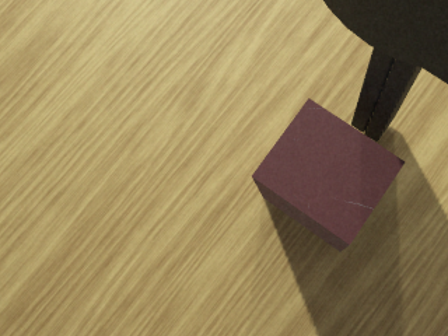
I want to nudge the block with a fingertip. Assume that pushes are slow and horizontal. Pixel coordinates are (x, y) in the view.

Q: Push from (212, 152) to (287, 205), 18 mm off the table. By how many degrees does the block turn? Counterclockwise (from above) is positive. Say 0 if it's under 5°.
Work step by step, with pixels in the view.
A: In the view, it goes mostly right.
The center of mass is at (326, 182).
The push's line passes below the center of mass.
Pushing right, below the center of mass, turns it counterclockwise.
Answer: 21
